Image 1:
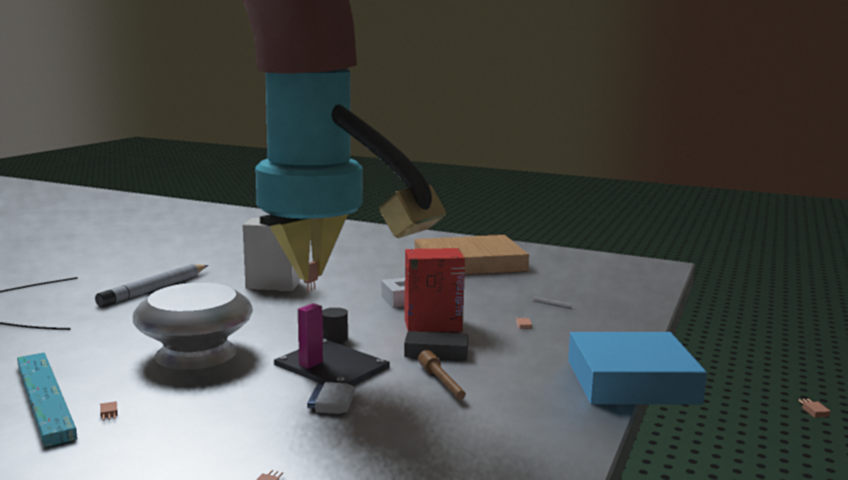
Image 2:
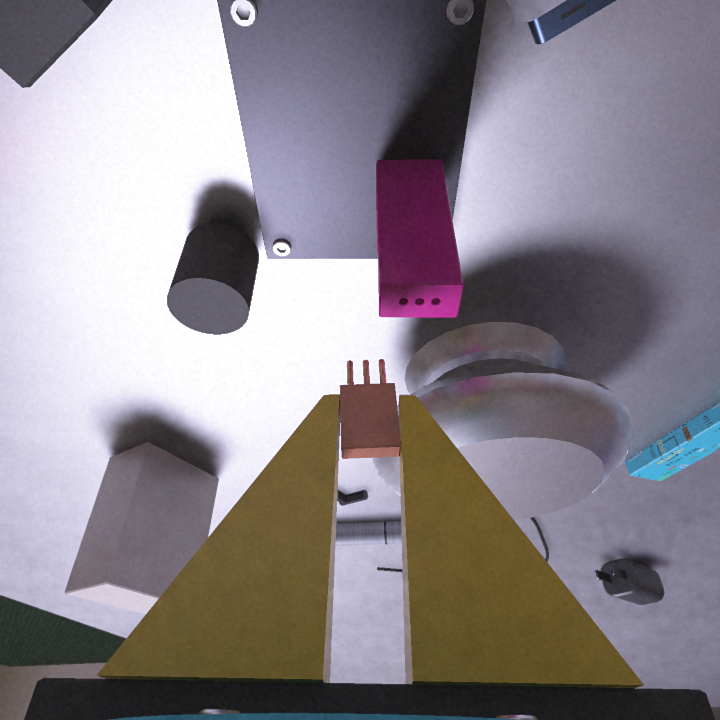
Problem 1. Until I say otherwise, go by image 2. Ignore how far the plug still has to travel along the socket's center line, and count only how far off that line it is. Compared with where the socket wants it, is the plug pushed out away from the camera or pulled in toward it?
Pushed out

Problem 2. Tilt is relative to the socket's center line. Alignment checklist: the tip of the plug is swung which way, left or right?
left

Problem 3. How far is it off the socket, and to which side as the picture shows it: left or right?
12 mm to the left

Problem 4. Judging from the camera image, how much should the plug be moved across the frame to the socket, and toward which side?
12 mm toward the right
